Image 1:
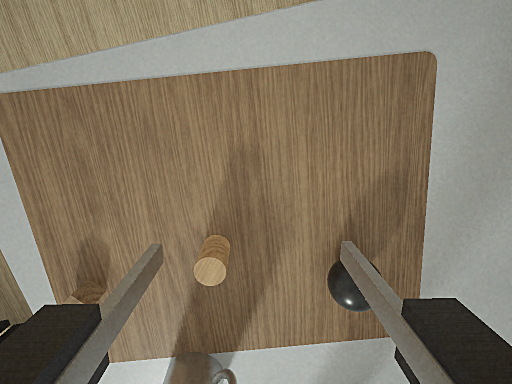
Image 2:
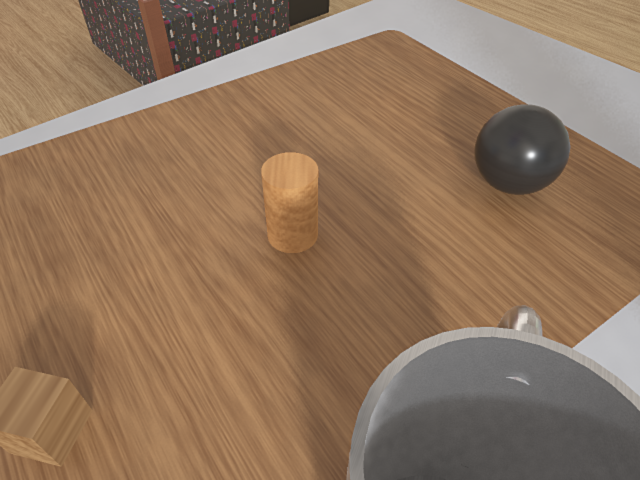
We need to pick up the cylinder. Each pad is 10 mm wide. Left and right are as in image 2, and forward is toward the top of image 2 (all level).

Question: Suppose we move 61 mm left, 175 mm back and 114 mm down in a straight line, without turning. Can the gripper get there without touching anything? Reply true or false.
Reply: true
